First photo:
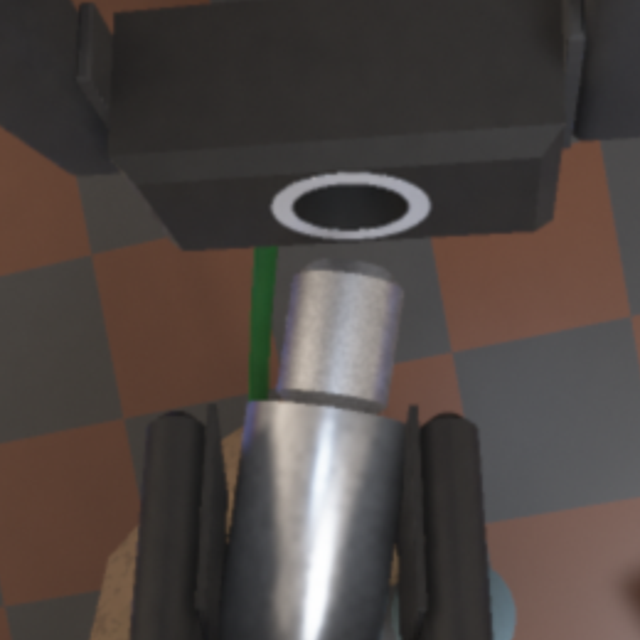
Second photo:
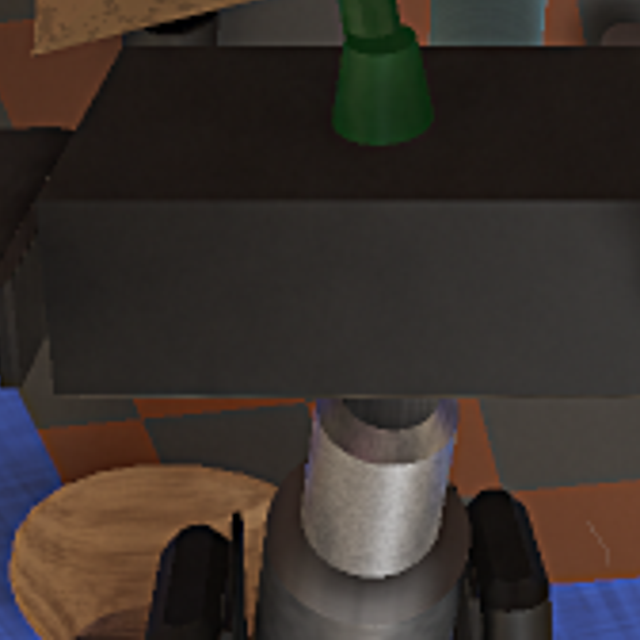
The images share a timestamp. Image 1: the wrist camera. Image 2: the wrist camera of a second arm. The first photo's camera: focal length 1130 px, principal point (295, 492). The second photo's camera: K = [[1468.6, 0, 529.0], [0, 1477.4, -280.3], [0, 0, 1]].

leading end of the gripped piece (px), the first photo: (350, 268)
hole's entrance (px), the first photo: (350, 208)
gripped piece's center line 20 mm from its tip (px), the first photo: (320, 479)
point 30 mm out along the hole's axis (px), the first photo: (350, 521)
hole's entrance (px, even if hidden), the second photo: (388, 319)
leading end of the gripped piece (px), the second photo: (390, 388)
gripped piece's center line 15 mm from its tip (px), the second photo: (367, 537)
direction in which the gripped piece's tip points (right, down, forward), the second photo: [0.15, -0.92, -0.36]
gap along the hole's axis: 6 mm
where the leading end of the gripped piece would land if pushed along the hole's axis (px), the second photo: (388, 317)
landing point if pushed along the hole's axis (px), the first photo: (350, 209)

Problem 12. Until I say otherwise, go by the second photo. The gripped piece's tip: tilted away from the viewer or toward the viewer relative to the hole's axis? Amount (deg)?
8° toward

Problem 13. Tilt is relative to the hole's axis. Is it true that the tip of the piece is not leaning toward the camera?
No

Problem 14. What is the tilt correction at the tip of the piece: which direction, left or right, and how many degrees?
Left, 8°

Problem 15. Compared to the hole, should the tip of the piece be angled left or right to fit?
Left.
